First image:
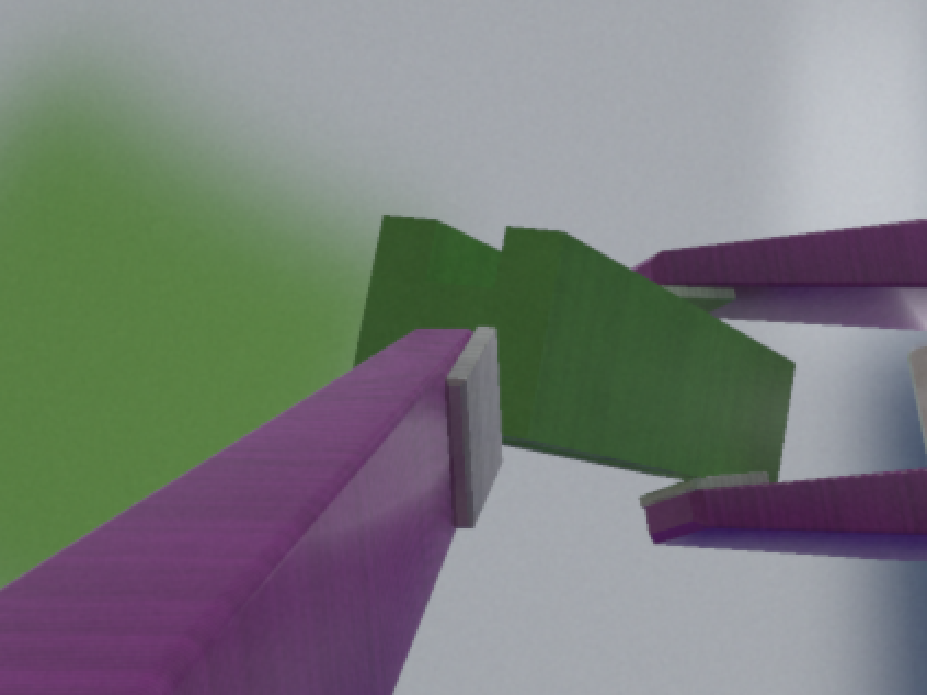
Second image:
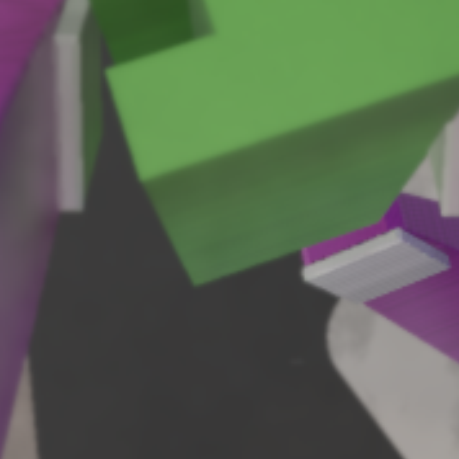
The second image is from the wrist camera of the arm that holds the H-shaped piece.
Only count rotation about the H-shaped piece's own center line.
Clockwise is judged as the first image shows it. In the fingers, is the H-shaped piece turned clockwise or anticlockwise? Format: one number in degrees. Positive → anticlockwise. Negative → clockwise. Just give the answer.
-20
